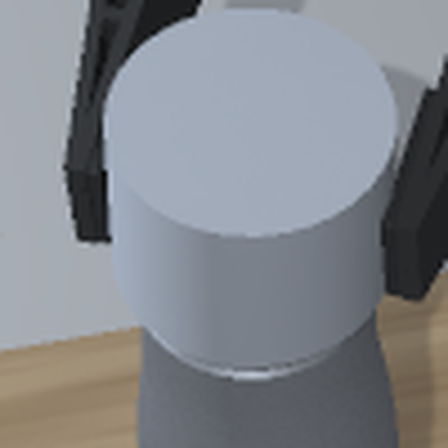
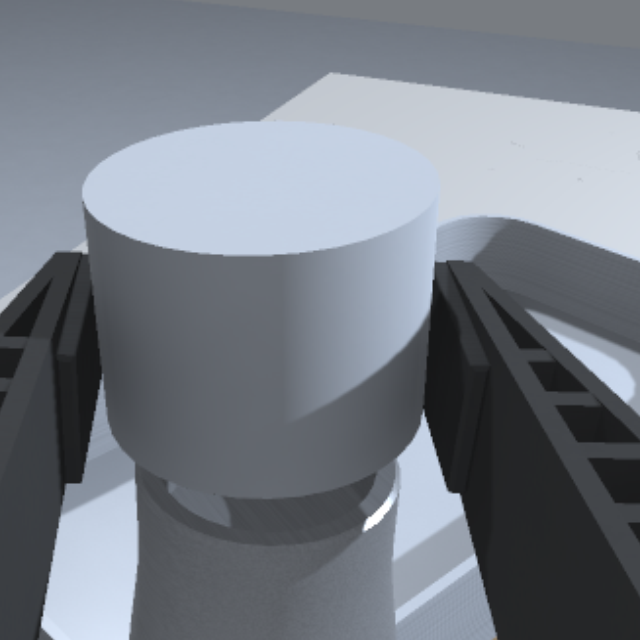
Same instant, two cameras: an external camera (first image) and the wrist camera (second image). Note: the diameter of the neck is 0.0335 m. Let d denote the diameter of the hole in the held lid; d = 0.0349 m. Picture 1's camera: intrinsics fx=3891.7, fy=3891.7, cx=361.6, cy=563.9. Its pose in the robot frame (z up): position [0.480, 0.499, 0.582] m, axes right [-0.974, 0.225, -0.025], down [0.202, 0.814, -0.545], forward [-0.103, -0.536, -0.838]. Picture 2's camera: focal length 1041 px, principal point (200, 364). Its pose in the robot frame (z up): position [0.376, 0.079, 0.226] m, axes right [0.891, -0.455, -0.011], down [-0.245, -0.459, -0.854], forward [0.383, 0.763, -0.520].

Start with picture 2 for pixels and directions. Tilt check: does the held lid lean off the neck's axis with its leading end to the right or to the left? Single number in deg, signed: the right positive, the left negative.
2

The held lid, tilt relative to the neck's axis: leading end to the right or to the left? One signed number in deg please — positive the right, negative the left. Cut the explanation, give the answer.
2

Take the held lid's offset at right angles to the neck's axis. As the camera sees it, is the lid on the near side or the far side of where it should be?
the far side

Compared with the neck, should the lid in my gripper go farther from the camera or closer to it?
It should go closer to the camera.

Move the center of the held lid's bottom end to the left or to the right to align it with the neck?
Right

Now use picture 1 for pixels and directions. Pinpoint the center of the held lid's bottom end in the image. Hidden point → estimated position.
(252, 254)

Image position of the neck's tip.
(255, 279)

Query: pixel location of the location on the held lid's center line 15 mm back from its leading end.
(251, 187)

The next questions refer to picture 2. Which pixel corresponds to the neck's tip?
(267, 461)

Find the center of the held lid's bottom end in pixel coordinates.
(263, 401)

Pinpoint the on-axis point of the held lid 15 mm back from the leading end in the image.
(261, 294)

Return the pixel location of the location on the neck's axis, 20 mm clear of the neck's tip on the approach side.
(270, 322)

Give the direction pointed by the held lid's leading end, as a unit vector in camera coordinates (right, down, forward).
[0.05, 0.85, 0.52]

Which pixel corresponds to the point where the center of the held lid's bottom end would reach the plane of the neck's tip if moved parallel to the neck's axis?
(262, 453)

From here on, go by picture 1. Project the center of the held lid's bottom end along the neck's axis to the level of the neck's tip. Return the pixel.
(255, 289)
